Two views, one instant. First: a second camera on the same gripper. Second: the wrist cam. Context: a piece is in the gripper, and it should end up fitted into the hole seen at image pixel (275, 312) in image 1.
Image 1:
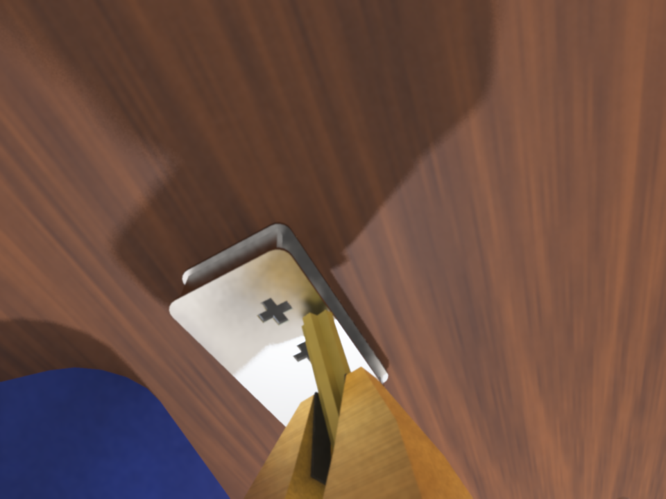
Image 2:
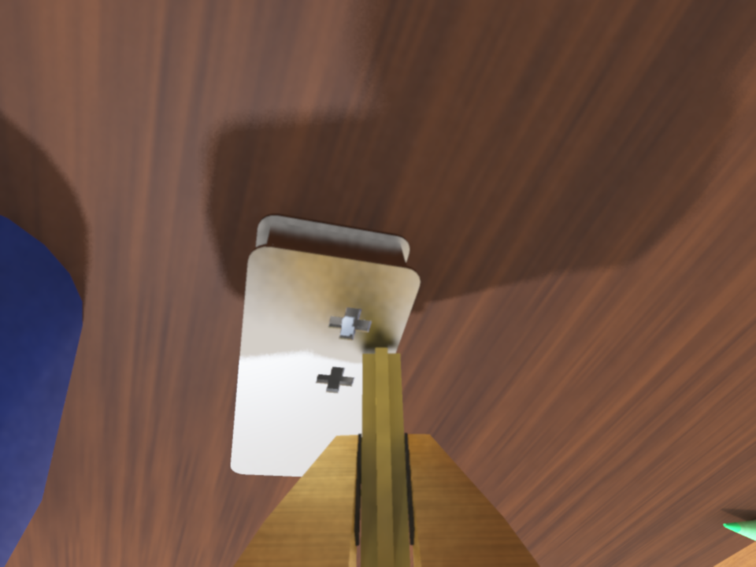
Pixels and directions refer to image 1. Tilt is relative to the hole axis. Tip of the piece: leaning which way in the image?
Left
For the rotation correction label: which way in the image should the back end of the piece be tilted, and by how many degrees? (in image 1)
Left, 10°
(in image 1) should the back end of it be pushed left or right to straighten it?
left
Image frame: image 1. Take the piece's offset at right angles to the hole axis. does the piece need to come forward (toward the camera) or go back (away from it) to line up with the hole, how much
forward, 2.0 mm
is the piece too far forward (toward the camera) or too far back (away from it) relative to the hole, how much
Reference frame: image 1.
too far back, 2.0 mm
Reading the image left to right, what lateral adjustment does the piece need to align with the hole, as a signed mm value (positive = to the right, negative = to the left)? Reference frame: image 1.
-13.4 mm
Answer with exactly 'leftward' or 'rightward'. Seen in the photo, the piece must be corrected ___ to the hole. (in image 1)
leftward
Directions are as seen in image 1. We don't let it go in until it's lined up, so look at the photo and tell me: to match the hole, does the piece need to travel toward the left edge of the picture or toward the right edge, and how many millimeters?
Toward the left edge, 13.4 mm
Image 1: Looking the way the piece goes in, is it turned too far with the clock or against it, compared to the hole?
Against it
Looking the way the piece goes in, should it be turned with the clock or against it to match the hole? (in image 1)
With it
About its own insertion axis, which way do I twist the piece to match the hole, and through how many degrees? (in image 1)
Clockwise, through 15 degrees.
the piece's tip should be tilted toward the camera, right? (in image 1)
no
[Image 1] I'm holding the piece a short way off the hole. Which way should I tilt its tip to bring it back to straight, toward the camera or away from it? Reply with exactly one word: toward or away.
away
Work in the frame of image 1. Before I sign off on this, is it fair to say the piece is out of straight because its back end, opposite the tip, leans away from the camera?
Yes
